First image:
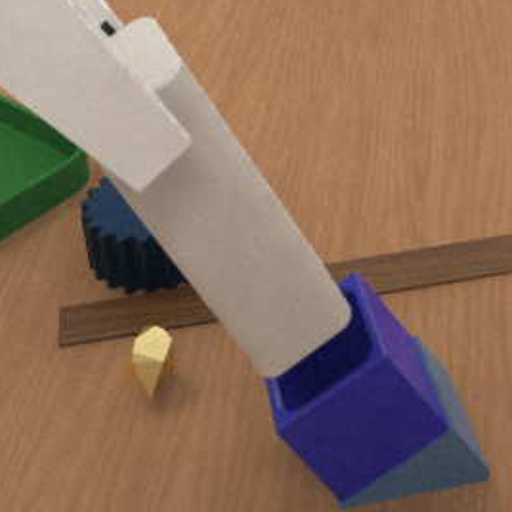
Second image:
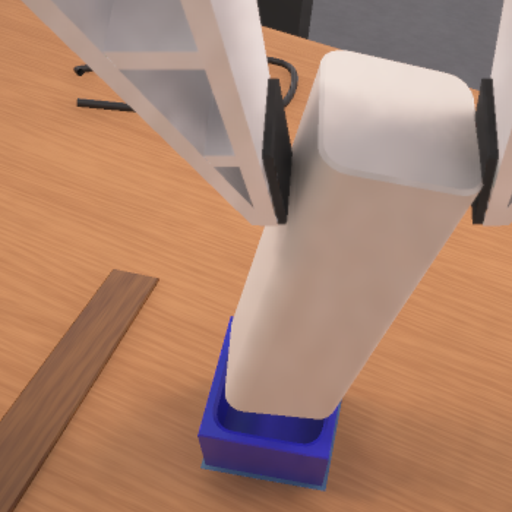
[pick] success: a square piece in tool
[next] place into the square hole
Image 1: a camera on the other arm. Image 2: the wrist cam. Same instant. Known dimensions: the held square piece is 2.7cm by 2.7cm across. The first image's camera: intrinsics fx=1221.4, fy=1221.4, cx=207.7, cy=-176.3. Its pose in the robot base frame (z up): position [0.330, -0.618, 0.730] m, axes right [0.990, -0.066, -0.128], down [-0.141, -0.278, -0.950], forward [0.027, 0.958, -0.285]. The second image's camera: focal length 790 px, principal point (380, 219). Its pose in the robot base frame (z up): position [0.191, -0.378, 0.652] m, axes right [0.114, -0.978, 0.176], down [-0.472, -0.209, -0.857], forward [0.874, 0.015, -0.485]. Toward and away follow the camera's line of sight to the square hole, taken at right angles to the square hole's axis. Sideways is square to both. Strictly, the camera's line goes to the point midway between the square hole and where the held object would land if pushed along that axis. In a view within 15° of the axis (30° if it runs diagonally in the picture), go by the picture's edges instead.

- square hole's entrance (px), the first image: (317, 347)
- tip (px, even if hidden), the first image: (291, 315)
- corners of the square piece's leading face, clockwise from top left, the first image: (231, 311), (312, 252), (355, 319), (268, 383)
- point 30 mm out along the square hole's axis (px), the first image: (248, 270)
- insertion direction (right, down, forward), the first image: [0.59, 0.76, 0.28]
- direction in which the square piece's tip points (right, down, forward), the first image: [0.46, 0.77, 0.45]
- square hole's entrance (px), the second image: (277, 384)
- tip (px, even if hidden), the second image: (282, 364)
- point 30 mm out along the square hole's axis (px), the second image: (278, 339)
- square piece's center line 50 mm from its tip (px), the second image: (336, 254)
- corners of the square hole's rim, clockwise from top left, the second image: (238, 327), (338, 345), (319, 445), (212, 426)
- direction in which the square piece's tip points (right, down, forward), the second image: [-0.31, 0.58, 0.76]
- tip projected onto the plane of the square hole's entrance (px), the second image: (282, 382)
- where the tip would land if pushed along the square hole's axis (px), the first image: (320, 348)
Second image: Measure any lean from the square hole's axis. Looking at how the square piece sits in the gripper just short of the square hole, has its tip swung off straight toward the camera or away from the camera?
Its tip has swung 5° toward the camera.
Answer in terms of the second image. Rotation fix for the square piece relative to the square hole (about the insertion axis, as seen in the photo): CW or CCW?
CW
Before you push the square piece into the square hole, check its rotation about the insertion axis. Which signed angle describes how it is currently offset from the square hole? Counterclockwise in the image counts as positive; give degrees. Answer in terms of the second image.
+9°
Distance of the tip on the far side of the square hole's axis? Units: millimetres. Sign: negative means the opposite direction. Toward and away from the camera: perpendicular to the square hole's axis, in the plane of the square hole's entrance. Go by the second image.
1
